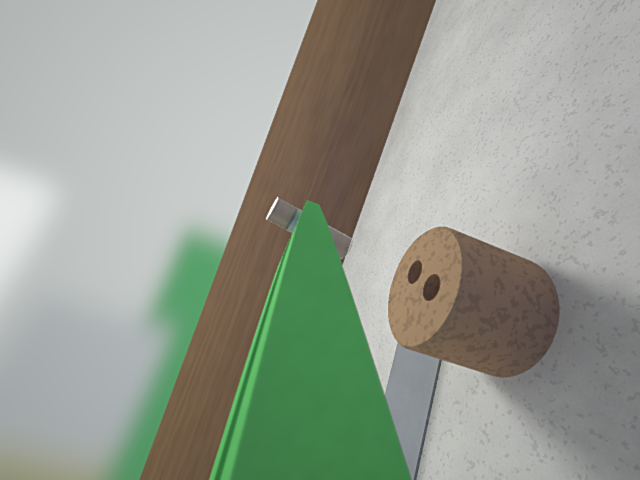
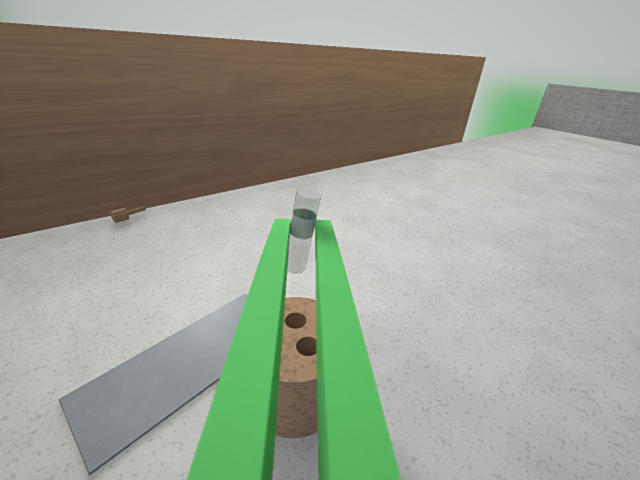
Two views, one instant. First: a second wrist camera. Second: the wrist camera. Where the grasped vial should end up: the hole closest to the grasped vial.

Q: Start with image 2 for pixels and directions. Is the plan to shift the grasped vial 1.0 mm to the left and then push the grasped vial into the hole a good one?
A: Not yet. That move goes the wrong way. Swing the grasped vial's rear end 8 degrees to the left, pivoting on its tip. Shift the grasped vial 1.0 mm to the right. Then push it straight in.
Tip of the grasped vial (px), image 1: [346, 248]
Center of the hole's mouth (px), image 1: [414, 271]
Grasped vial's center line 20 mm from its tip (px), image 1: [308, 228]
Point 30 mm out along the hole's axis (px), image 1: [357, 250]
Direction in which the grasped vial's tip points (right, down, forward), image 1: [0.86, 0.46, 0.24]
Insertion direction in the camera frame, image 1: [0.92, 0.34, 0.18]
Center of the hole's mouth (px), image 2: [295, 320]
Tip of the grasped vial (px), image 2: [294, 267]
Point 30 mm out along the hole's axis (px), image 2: [296, 275]
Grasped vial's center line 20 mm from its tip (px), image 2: [301, 231]
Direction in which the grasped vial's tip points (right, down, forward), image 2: [-0.20, 0.85, 0.49]
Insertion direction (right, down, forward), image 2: [-0.05, 0.85, 0.52]
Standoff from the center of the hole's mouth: 34.8 mm
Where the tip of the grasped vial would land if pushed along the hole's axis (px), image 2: [293, 320]
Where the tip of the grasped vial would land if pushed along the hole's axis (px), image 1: [413, 273]
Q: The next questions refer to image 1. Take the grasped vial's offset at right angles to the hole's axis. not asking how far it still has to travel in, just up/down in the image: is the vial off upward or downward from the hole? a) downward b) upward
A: a
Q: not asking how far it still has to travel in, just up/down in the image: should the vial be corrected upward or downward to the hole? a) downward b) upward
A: b
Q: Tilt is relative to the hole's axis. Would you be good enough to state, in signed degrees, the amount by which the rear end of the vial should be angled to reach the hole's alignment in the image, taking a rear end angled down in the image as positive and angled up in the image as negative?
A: +8°
